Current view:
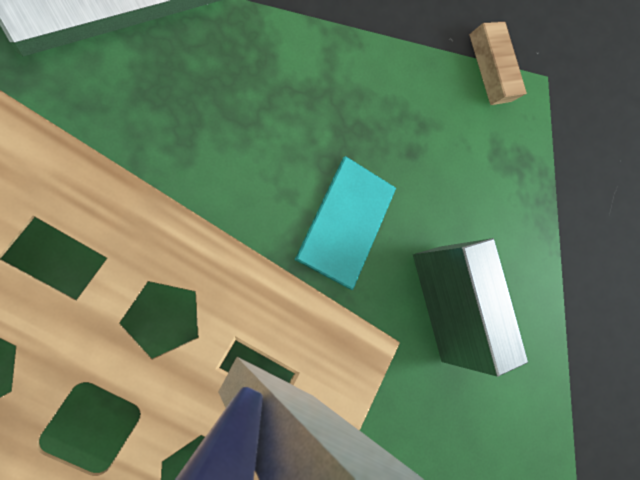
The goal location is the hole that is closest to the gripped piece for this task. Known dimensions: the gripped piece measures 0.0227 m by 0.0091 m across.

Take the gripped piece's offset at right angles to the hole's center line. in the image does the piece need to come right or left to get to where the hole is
right
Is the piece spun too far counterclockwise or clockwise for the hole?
Counterclockwise
